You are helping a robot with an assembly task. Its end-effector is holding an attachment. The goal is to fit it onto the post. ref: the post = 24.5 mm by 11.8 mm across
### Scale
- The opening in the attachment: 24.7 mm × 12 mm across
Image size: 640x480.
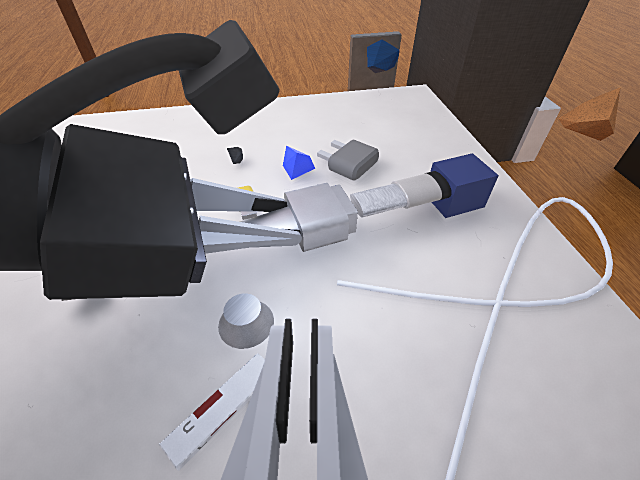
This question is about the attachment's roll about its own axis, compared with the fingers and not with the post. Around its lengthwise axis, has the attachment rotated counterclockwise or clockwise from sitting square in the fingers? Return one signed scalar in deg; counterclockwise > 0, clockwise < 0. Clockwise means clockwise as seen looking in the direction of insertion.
0
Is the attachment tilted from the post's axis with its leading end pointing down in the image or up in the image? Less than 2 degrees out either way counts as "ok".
ok
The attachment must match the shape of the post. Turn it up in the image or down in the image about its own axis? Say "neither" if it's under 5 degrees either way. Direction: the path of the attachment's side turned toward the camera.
neither
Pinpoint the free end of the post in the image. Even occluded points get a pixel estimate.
[356, 205]
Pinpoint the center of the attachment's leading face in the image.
[347, 207]
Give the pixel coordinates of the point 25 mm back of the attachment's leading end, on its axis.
[315, 215]
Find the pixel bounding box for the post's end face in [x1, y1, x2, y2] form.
[349, 193, 363, 217]
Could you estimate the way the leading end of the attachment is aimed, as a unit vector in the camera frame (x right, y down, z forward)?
[0.94, -0.25, 0.24]
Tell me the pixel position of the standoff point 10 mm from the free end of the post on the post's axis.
[344, 208]
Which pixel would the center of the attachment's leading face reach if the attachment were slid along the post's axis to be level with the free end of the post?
[356, 205]
